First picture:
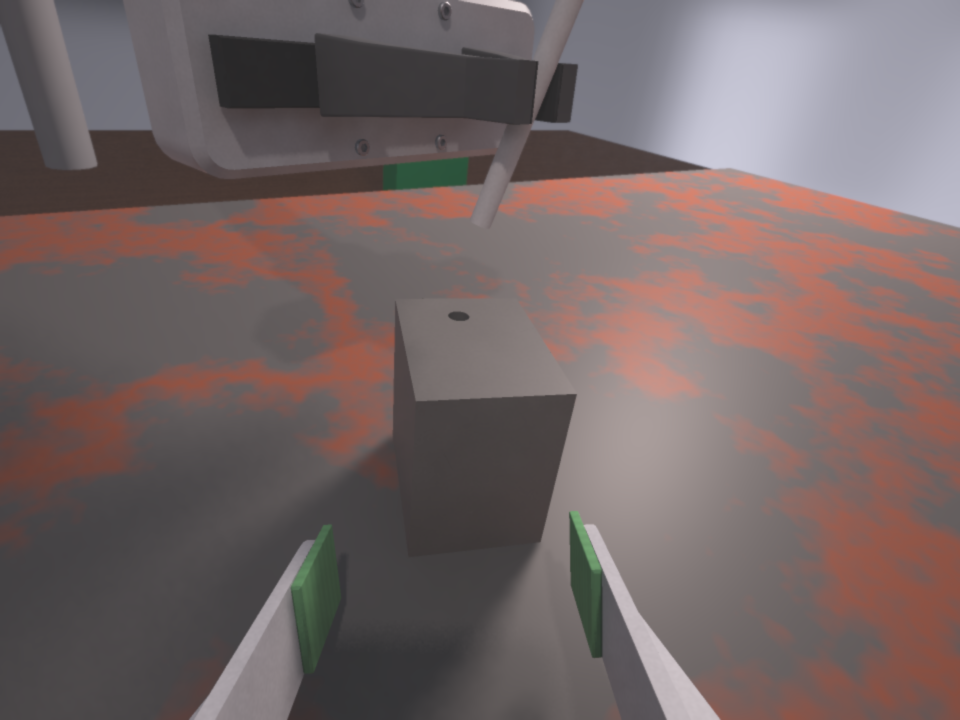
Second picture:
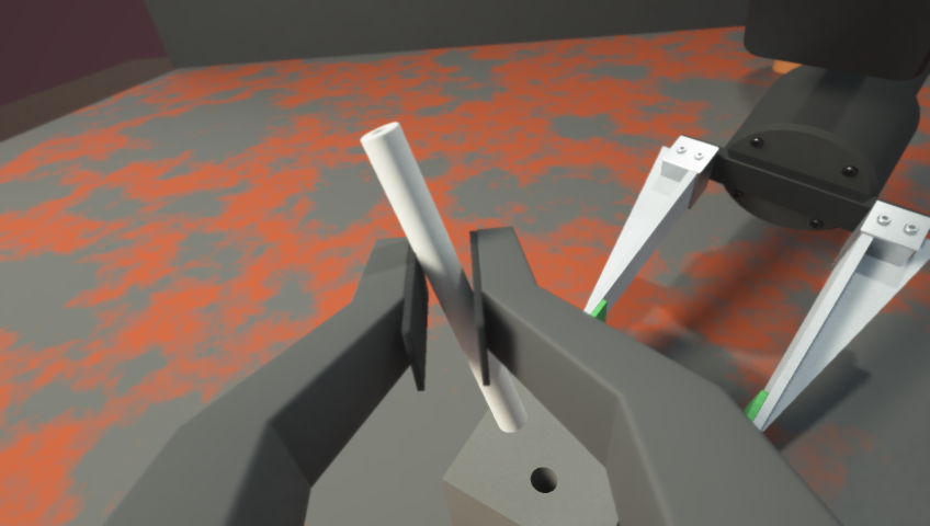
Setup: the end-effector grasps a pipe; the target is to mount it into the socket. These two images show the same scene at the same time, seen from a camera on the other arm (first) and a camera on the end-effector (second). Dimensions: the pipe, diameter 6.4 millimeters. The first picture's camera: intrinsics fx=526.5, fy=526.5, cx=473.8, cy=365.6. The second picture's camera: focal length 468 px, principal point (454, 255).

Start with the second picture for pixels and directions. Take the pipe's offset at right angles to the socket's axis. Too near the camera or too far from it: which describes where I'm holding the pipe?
Too near the camera.
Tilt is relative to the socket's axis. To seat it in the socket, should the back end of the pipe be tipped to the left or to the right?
right
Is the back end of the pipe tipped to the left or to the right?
left
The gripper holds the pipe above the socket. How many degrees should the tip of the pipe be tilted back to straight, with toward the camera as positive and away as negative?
-6°
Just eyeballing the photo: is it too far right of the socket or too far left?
It's too far left.
